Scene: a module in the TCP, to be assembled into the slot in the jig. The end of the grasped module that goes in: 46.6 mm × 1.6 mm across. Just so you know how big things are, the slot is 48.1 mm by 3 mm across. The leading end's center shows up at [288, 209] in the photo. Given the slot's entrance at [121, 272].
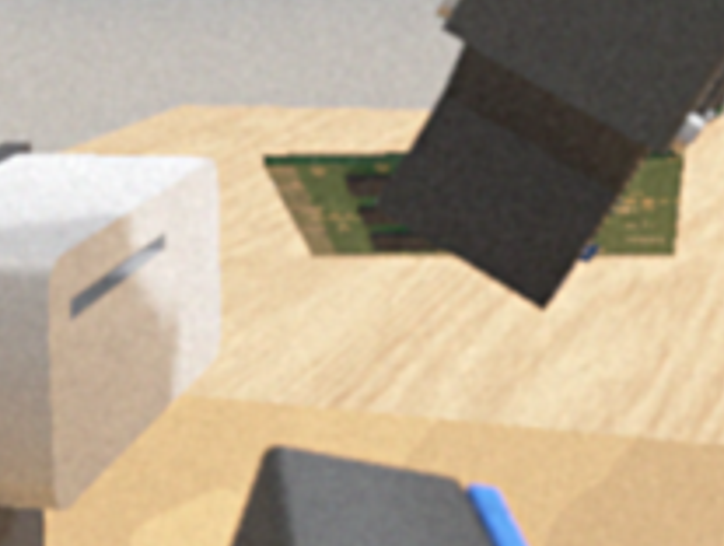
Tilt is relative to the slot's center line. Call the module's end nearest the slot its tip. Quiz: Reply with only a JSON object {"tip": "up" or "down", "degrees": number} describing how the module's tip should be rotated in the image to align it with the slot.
{"tip": "up", "degrees": 2}

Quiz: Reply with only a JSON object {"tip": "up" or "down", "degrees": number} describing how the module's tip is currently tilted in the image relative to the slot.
{"tip": "down", "degrees": 2}
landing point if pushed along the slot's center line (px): [115, 204]
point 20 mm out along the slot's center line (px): [256, 278]

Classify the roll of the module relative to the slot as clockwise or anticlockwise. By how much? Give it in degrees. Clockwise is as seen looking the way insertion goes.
27° clockwise
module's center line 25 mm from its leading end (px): [474, 207]

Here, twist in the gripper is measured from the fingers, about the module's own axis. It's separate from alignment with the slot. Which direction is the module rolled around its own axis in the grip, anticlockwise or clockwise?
clockwise
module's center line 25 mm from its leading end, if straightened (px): [473, 214]
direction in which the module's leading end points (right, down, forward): [-0.93, 0.01, 0.36]
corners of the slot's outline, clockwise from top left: [69, 299], [165, 230], [165, 249], [70, 321]

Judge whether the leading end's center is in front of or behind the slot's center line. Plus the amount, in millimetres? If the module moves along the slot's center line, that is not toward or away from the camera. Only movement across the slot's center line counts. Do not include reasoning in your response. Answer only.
4.2 mm in front

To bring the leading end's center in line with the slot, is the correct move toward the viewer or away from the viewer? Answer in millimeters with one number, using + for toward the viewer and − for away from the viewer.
-4.2

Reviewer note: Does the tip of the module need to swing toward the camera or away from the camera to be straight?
The tip needs to swing 3° away from the camera.

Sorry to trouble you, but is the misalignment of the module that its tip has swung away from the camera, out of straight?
No
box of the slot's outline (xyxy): [69, 230, 165, 321]
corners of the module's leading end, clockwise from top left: [262, 154], [311, 245], [310, 256], [261, 166]
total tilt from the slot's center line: 4°
